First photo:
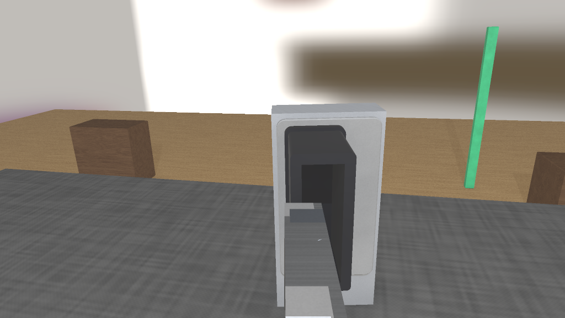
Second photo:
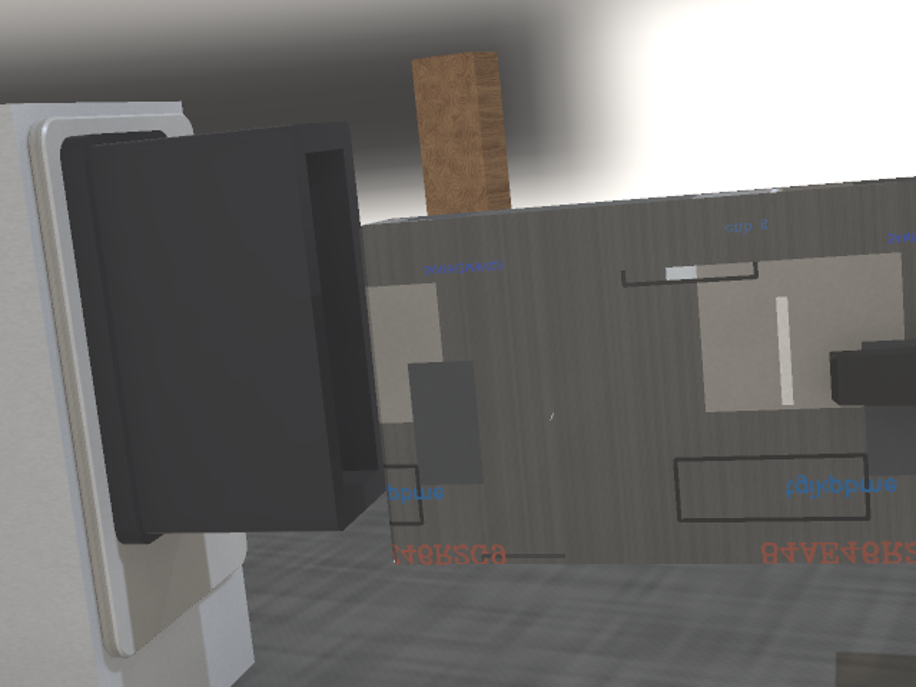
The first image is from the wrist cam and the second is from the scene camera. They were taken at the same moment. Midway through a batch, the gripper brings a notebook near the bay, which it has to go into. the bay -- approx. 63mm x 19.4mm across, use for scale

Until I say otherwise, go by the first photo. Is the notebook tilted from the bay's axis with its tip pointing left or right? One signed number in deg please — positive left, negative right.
0

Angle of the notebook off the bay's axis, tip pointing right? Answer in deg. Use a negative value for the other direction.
0

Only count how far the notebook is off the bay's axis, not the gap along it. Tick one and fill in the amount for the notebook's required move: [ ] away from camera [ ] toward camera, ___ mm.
Toward camera, 9.6 mm

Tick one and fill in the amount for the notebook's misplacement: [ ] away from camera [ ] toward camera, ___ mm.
Away from camera, 9.6 mm

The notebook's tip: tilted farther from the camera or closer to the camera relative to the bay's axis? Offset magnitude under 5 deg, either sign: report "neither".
neither

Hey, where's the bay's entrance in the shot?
(322, 227)

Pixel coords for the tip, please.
(301, 261)

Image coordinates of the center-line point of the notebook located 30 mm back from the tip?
(305, 307)

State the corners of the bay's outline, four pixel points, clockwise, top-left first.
(301, 164), (344, 163), (340, 282), (302, 283)

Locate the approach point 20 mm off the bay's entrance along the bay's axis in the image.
(327, 250)

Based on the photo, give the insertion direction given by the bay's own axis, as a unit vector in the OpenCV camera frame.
[-0.01, -0.32, 0.95]

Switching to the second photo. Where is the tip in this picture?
(389, 389)

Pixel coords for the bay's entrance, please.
(344, 320)

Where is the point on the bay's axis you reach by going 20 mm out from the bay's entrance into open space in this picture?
(447, 314)

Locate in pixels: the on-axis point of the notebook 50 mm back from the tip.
(672, 377)

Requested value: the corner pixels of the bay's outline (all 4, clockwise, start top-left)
(305, 153), (343, 148), (378, 470), (345, 499)

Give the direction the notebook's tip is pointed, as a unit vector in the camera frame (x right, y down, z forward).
[-0.96, 0.05, 0.28]

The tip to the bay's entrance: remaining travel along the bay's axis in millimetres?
11.1 mm

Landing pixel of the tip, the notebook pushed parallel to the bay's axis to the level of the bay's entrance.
(331, 391)

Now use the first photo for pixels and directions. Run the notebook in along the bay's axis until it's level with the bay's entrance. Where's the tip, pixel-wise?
(300, 248)
